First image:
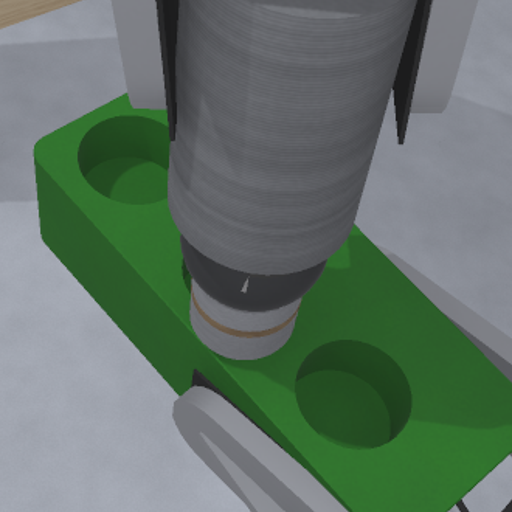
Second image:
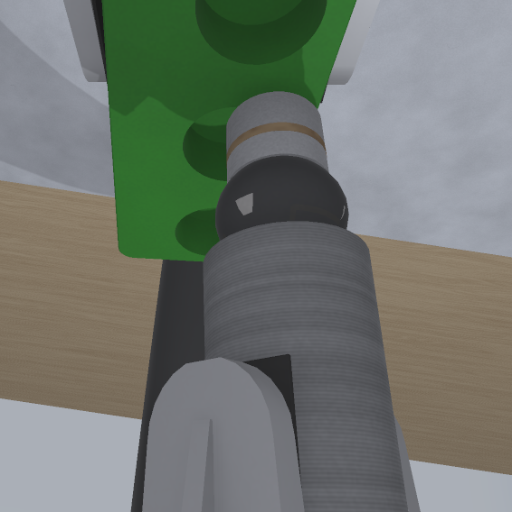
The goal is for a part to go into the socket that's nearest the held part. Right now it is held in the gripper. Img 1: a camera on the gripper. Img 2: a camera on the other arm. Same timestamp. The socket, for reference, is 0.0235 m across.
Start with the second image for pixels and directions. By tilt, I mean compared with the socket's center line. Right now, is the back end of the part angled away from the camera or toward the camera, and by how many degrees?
Away from the camera, 5 degrees
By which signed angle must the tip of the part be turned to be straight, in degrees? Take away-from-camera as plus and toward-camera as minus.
+5°
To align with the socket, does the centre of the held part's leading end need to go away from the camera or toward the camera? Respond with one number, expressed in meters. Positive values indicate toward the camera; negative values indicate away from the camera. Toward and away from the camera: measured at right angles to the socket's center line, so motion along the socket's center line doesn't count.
-0.0069
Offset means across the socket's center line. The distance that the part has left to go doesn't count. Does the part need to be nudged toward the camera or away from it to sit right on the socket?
Away from it
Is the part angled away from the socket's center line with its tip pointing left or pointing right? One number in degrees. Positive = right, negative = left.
1
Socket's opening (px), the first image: (239, 271)
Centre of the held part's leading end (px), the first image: (242, 317)
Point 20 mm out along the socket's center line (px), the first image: (256, 212)
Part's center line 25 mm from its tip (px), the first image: (255, 236)
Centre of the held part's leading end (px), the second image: (272, 125)
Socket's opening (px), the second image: (232, 147)
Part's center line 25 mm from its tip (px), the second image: (280, 220)
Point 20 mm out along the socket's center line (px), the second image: (235, 213)
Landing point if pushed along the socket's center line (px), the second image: (272, 120)
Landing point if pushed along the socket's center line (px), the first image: (240, 321)
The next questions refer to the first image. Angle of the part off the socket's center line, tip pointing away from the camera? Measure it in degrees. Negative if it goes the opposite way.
-2
